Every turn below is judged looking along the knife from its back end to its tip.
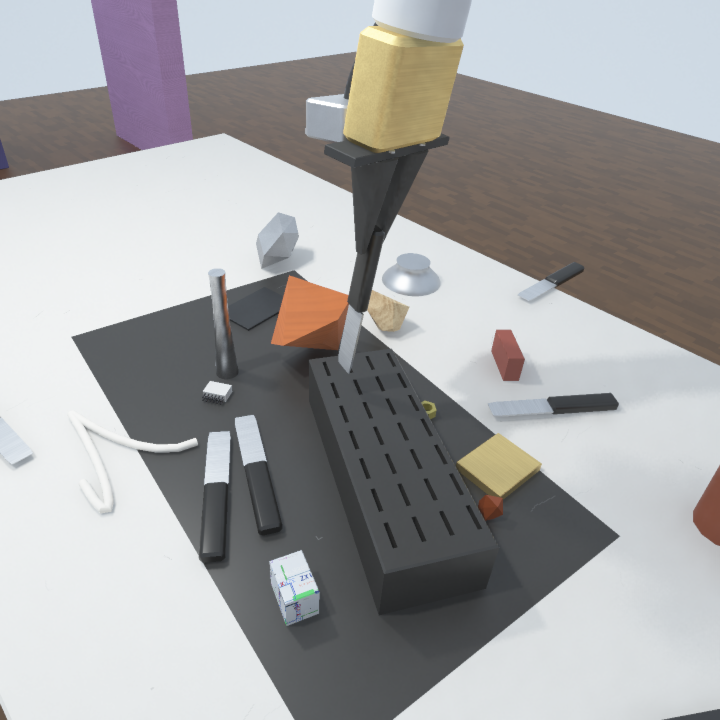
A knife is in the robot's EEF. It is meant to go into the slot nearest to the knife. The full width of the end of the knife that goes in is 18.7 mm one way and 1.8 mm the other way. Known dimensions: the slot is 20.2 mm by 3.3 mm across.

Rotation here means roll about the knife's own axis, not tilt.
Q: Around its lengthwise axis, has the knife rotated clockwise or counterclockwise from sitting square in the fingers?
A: Clockwise

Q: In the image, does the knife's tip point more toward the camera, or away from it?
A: Away

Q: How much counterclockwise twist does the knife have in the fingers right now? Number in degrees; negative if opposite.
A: -20
